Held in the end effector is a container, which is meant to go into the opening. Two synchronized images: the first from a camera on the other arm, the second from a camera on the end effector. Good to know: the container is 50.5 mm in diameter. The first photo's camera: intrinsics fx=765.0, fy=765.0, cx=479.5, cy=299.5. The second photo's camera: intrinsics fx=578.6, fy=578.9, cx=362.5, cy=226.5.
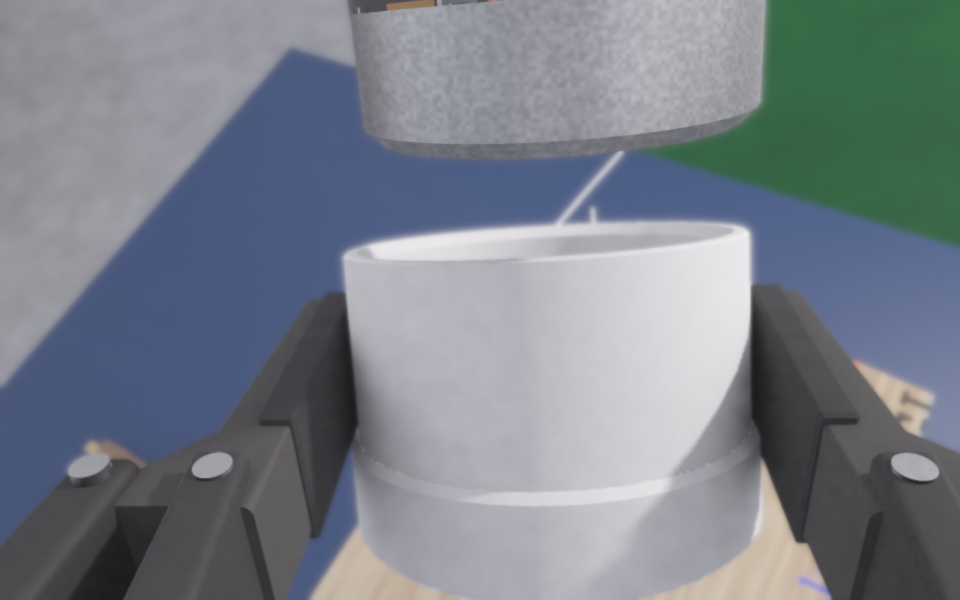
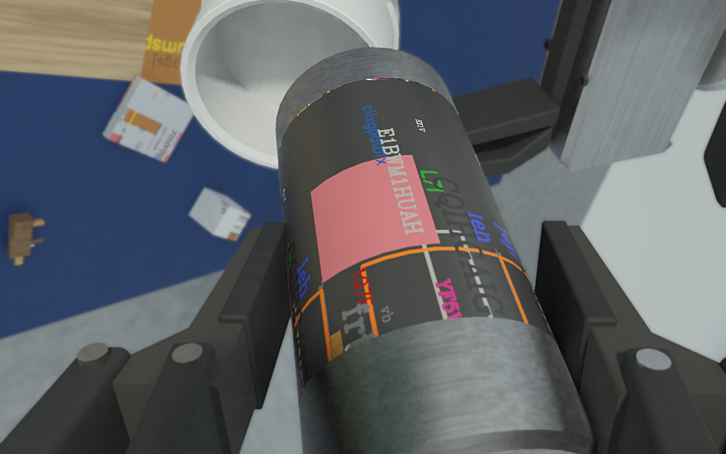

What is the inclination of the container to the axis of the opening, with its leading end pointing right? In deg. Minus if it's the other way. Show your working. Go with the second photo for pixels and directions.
Leading end at (363, 122)
50 mm back along its center line: (397, 257)
If it were straight, that would be at (352, 259)
The difference has a component of 43.2 px right
At about 4.32 px/mm, that's 43.2 / 4.32 = 10.0 mm
Its back end leans asin(10.0 / 50) = 12° that way, so its leading end points left
Answer: -12
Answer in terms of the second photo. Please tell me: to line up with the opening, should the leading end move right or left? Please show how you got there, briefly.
Leading end at (363, 122), opening at (287, 94)
Gap along the axis ≈ 16.7 mm
Pushed straight in, it lands at (366, 88)
Its miss has a component of 77.6 px right
Scale that way ≈ 3.25 px/mm
Offset = 77.6 / 3.25 = 23.9 mm
Answer: left
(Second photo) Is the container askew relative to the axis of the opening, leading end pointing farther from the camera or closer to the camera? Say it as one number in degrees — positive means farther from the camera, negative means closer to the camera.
2
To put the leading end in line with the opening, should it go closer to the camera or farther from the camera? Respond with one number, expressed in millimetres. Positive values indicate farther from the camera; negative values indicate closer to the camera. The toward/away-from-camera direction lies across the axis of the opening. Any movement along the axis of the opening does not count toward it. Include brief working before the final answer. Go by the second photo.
The second photo: leading end at (363, 122), opening at (287, 94)
The first photo: leading end at (556, 125), opening at (541, 238)
Let g be the gap along the axis, d the offset away from the second photo's camera, and s the offset to the right in the second photo
s ≈ 23.8 mm
In the second photo it looks 2.2 mm out along the axis: 0.6 g + 0.8 d - 0.09 s = 2.2
In the first photo it looks 14.8 mm out along the axis: 1.0 g + 0.01 d - 0.08 s = 14.8
Solving: g = 16.8 mm, d = -7.2 mm
Answer: 7.2
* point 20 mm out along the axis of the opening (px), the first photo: (534, 116)
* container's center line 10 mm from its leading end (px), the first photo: (553, 45)
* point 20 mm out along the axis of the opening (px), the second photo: (277, 135)
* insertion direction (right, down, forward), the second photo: [0.05, -0.75, 0.66]
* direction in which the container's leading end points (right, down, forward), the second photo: [-0.15, -0.74, 0.66]
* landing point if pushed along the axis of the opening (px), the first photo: (563, 251)
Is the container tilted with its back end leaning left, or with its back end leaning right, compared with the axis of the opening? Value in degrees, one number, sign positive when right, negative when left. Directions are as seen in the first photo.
0
